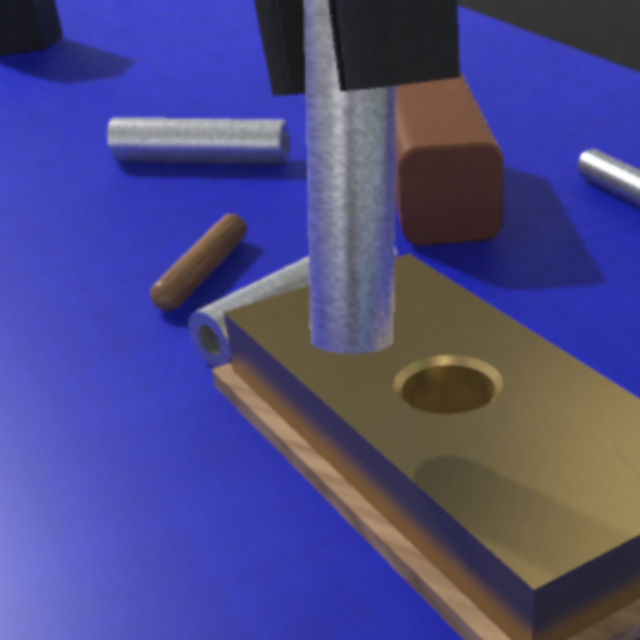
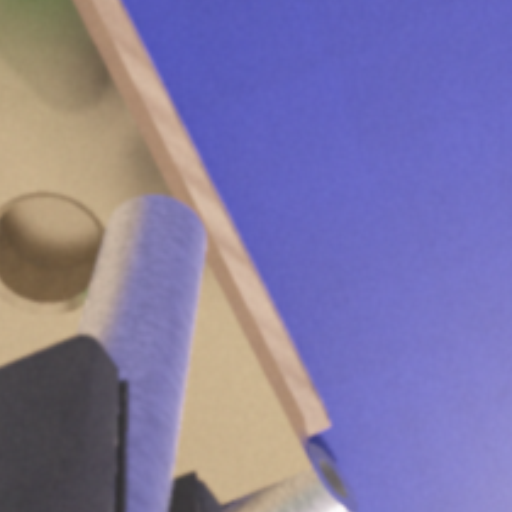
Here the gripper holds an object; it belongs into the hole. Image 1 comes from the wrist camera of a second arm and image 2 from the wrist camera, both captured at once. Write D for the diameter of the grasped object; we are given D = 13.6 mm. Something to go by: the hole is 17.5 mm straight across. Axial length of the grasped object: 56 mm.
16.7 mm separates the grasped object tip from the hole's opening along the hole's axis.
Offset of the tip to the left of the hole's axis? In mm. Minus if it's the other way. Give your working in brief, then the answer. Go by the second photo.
Tip at (156, 237), hole at (45, 254)
Gap along the axis ≈ 16.7 mm
Pushed straight in, it lands at (160, 193)
Its miss has a component of 100.0 px right
Scale that way ≈ 6.71 px/mm
Offset = 100.0 / 6.71 = 14.9 mm
So: -14.9
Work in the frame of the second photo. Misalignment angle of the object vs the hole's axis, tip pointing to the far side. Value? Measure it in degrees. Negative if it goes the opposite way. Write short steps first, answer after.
Tip at (156, 237)
20 mm back along its center line: (135, 333)
If it were straight, that would be at (149, 304)
The difference has a component of 32.6 px to the far side
At about 7.71 px/mm, that's 32.6 / 7.71 = 4.2 mm
Its tail end leans asin(4.2 / 20) = 12° that way, so its tip points to the near side
So: -12
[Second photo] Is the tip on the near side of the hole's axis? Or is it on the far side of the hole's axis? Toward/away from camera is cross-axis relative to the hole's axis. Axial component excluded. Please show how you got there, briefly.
The second photo: tip at (156, 237), hole at (45, 254)
The first photo: tip at (352, 340), hole at (448, 383)
Let g be the gap along the axis, d the offset away from the second photo's camera, and s the offset to the right in the second photo
s ≈ 14.9 mm
In the second photo it looks -6.4 mm out along the axis: 0.42 g + 0.9 d - 0.09 s = -6.4
In the first photo it looks 7.5 mm out along the axis: 0.85 g + 0.53 d + 0.03 s = 7.5
Solving: g = 16.6 mm, d = -13.4 mm
So: near side
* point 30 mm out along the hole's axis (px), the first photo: (444, 231)
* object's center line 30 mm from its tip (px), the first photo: (351, 153)
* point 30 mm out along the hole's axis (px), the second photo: (13, 352)
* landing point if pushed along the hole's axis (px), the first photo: (358, 423)
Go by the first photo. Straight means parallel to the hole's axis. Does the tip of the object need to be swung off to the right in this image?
Yes.
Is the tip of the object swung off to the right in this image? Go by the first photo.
No.
